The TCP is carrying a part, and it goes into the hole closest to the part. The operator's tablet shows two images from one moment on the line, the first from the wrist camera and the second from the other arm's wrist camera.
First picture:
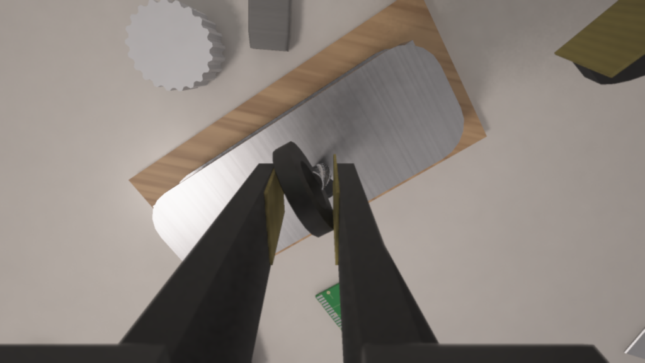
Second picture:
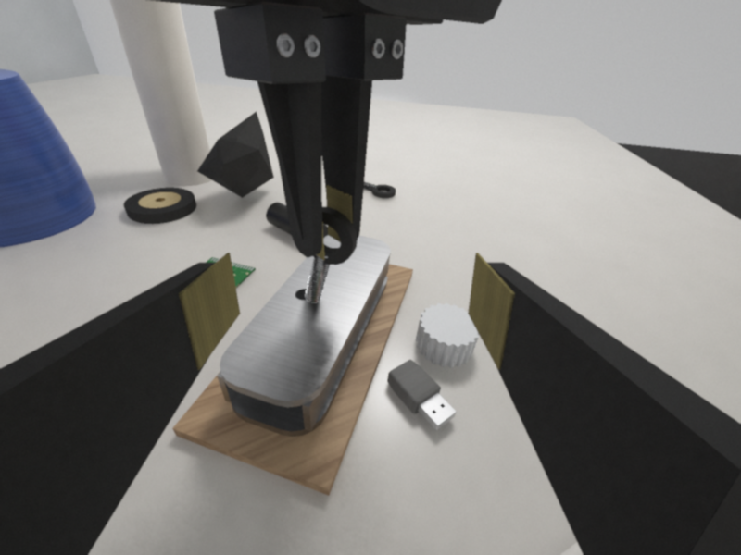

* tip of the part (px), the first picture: x=321, y=173
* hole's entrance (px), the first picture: x=324, y=188
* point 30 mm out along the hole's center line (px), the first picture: x=325, y=223
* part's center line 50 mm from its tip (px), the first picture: x=298, y=195
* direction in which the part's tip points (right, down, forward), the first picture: [0.09, -0.11, 0.99]
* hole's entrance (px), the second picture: x=304, y=294
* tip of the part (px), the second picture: x=312, y=297
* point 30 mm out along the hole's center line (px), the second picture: x=300, y=244
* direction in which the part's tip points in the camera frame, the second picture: [-0.28, 0.70, 0.66]
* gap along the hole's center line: 1 mm
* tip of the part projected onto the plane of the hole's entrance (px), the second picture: x=312, y=299
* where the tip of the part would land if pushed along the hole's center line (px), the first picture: x=321, y=172
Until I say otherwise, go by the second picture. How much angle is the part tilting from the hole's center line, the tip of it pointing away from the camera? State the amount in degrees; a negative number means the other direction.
8
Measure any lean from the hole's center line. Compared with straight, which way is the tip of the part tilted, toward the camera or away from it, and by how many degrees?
Away from the camera, 8°
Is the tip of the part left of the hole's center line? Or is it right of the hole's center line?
right
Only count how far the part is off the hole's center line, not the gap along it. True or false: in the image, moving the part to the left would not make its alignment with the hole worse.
True
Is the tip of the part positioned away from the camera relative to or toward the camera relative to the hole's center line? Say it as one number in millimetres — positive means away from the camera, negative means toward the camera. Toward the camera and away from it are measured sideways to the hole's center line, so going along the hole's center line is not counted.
-5
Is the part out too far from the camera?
No
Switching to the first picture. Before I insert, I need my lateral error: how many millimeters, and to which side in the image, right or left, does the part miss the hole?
1 mm, left
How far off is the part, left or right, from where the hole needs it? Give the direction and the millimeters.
1 mm left
